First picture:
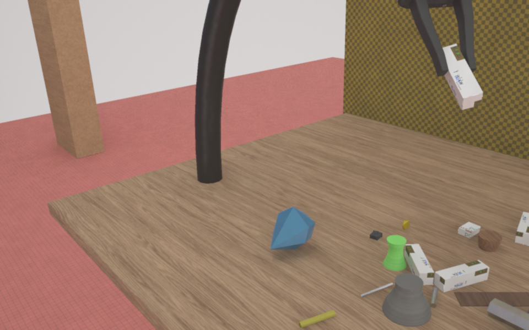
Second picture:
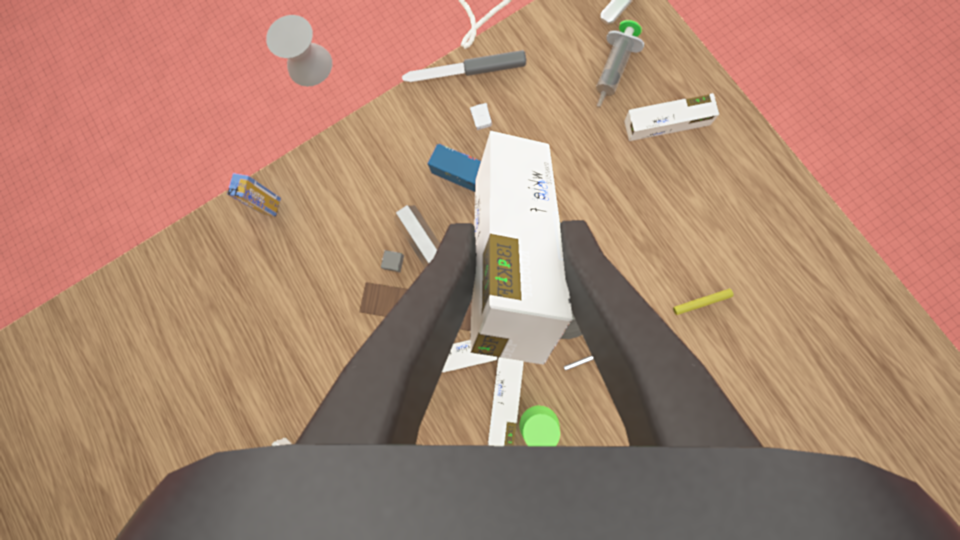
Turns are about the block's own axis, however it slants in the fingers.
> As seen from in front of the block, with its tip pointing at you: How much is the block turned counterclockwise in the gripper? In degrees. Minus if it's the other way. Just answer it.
+17.7
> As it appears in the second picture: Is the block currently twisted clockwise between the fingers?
yes
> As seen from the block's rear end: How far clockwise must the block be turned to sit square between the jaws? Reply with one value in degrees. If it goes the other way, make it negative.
-17.7
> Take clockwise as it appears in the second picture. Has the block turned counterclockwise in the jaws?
no
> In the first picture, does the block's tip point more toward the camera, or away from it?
toward
